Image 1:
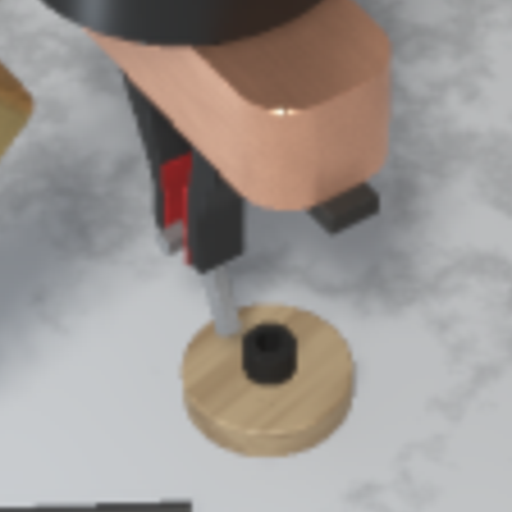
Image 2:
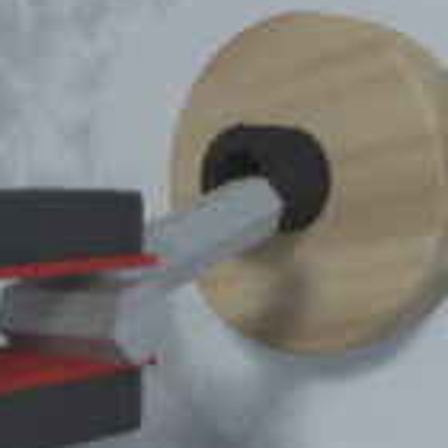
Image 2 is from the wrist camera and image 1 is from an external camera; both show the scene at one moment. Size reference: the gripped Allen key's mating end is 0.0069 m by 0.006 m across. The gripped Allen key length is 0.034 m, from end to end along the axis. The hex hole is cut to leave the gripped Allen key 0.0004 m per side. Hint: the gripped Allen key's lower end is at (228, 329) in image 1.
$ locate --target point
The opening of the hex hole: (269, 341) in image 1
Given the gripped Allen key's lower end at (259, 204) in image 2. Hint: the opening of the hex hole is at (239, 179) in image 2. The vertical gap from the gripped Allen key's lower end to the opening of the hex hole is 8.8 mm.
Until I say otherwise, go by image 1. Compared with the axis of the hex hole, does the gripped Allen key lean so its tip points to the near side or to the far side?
near side

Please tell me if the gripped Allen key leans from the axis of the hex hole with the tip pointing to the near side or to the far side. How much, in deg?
near side, 12.9°

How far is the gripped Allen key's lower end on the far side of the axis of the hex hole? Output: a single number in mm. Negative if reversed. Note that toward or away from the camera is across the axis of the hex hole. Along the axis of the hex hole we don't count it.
-3.5

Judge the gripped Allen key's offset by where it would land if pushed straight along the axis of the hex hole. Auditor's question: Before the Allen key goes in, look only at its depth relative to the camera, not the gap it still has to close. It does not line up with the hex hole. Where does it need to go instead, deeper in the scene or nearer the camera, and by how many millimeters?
Deeper in the scene, 3.5 mm

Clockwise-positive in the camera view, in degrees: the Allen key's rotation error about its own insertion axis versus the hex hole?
9.8°

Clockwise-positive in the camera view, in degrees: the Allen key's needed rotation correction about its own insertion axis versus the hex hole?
-9.8°

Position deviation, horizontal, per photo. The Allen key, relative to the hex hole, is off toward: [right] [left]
Left

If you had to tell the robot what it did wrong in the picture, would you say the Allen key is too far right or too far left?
I'd say it's too far left.

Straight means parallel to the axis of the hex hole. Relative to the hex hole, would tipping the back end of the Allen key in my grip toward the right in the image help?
Yes

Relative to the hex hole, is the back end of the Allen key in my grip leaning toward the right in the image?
No
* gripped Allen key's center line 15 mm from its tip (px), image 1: (215, 279)
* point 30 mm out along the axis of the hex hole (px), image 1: (267, 257)
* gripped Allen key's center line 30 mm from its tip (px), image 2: (58, 310)
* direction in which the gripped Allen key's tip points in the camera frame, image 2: [0.62, -0.28, 0.73]
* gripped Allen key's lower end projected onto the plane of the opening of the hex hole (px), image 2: (308, 202)
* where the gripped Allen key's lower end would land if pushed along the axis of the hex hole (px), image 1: (229, 353)

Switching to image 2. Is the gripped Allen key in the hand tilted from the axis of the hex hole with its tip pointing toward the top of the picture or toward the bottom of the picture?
up

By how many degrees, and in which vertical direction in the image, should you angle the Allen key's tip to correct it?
16.6° down

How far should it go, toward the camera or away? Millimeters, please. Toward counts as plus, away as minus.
-10.0 mm

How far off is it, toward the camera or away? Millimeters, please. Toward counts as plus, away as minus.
+10.0 mm
